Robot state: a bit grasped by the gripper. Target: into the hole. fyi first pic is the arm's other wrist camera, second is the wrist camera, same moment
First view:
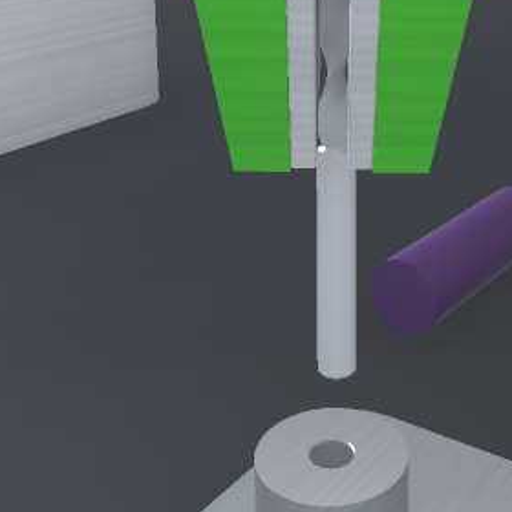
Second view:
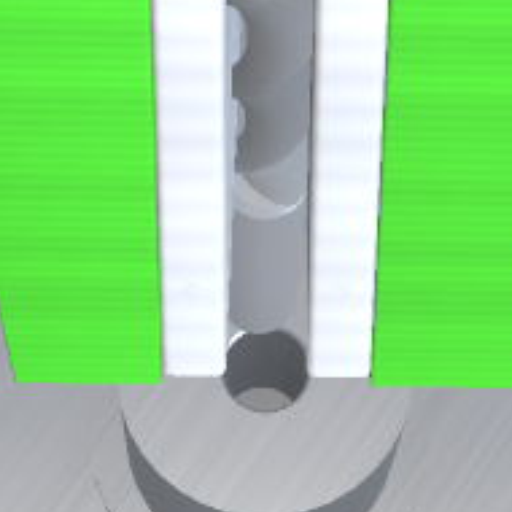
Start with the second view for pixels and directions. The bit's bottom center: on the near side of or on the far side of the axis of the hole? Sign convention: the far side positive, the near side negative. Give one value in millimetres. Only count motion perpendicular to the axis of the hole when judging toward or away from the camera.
1

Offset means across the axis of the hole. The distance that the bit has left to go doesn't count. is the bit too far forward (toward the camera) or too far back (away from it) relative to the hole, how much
too far back, 1 mm

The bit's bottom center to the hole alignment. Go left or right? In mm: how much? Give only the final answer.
1 mm right

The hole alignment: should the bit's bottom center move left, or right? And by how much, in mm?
1 mm right

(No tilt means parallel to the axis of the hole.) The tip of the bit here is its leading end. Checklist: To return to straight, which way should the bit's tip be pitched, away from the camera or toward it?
The tip should be pitched 4° toward the camera.
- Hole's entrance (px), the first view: x=331, y=453
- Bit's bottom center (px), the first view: x=336, y=371
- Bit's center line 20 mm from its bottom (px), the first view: x=336, y=171
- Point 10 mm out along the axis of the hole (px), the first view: x=331, y=361
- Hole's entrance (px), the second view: x=266, y=368
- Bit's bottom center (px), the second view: x=258, y=297
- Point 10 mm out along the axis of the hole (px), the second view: x=269, y=314
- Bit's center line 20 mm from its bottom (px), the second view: x=264, y=188
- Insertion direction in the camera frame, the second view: [-0.07, 0.40, 0.91]
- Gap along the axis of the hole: 10 mm
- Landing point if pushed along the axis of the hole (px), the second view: x=255, y=349
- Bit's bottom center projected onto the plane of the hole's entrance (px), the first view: x=337, y=459
